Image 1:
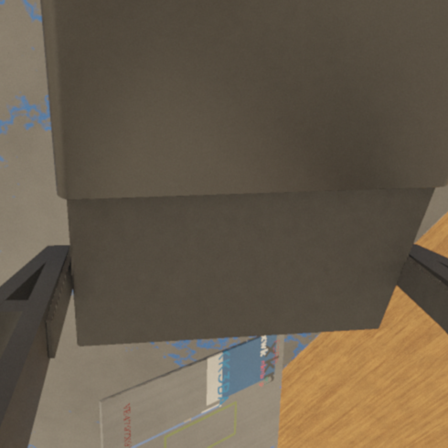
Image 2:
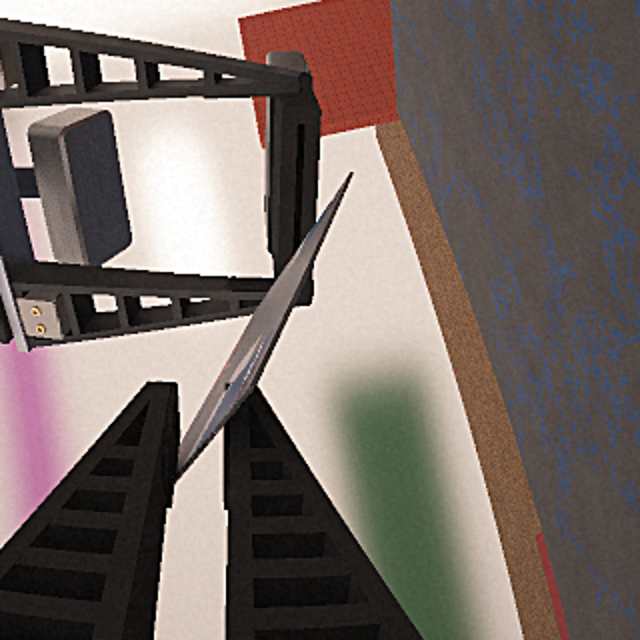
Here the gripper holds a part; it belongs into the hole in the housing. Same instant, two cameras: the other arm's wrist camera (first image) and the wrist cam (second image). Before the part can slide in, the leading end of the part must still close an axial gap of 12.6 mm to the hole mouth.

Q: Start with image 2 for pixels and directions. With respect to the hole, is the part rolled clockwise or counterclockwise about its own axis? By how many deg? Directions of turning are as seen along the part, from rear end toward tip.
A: clockwise, 28 degrees
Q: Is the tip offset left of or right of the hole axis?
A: left
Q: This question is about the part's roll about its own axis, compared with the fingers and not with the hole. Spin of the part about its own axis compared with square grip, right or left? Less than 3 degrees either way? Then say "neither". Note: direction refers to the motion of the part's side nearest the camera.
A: right
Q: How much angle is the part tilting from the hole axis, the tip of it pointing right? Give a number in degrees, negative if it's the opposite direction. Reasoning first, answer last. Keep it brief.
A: Tip at (301, 247)
50 mm back along its center line: (245, 353)
If it were straight, that would be at (320, 361)
The difference has a component of 72.5 px left
At about 4.75 px/mm, that's 72.5 / 4.75 = 15.3 mm
Its rear end leans asin(15.3 / 50) = 18° that way, so its tip points right
=> 18
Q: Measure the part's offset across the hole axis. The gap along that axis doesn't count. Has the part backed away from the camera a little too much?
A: Yes
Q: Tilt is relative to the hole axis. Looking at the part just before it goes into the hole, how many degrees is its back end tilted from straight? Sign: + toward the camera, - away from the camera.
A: +4°
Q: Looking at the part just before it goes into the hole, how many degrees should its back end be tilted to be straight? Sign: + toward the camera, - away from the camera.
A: -4°
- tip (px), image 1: (203, 358)
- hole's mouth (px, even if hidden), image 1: (226, 318)
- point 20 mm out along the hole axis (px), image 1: (216, 378)
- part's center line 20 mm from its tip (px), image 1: (202, 432)
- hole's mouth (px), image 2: (297, 214)
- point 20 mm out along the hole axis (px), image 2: (304, 247)
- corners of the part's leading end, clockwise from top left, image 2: (348, 175), (351, 177), (260, 309), (257, 307)
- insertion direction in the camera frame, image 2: [0.00, -0.39, 0.92]
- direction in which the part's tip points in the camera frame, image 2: [0.31, -0.37, 0.88]
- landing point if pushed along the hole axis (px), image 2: (297, 226)
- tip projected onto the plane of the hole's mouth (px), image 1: (208, 319)
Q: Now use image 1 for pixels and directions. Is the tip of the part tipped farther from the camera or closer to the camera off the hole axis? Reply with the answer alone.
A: farther
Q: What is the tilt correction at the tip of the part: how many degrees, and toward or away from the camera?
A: 17° toward the camera
